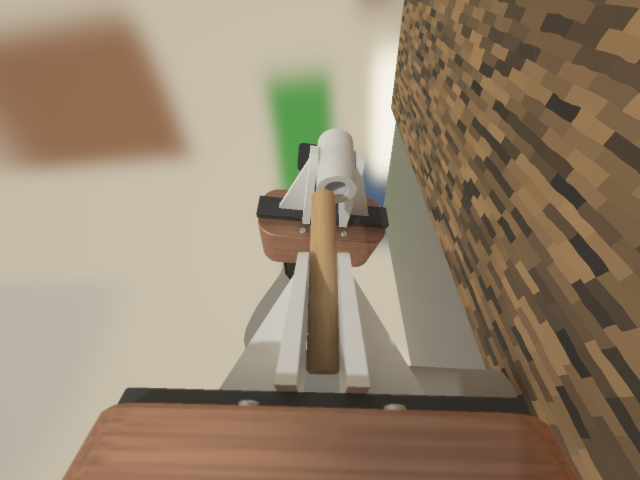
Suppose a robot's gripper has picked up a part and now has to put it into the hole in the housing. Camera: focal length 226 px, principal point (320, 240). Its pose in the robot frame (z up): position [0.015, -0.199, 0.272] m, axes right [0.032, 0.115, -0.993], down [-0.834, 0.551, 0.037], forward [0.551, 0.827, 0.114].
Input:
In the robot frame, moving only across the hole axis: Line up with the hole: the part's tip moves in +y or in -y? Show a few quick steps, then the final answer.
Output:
Move right ≈ 7.5 mm, along [0.01, 0.08, -1.00]
Move away from the camera ≈ 3.9 mm, along [0.08, 0.99, 0.08]
y: 7.5 × 0.08 + 3.9 × 0.99 = 4.5 mm
So: +y
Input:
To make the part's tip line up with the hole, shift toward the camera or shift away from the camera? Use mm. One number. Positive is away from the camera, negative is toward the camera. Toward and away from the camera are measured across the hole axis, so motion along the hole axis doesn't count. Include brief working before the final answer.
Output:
Tip at (323, 195), hole at (336, 190)
Gap along the axis ≈ 6.6 mm
Pushed straight in, it lands at (323, 186)
Its miss has a component of 4.5 px toward the camera
Scale that way ≈ 1.16 px/mm
Offset = 4.5 / 1.16 = 3.9 mm
So: 3.9
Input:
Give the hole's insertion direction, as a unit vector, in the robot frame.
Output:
[1.00, -0.09, 0.00]
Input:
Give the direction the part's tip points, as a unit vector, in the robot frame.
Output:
[1.00, -0.09, 0.01]
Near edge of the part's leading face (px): (323, 188)
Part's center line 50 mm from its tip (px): (323, 280)
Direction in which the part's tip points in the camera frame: [0.01, -0.88, 0.48]
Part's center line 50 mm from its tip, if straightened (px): (322, 280)
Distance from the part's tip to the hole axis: 8.5 mm
